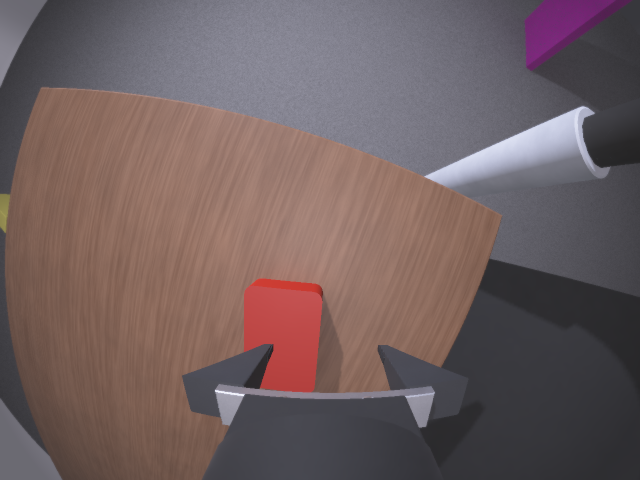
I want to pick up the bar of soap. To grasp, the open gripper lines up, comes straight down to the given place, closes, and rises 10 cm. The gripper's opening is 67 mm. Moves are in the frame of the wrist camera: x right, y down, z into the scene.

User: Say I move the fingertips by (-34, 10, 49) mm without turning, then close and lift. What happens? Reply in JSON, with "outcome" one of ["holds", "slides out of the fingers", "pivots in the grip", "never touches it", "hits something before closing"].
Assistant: {"outcome": "holds"}

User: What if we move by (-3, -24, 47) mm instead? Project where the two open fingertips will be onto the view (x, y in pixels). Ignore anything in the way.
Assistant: (278, 296) and (362, 297)

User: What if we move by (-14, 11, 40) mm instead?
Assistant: (264, 339) and (348, 342)
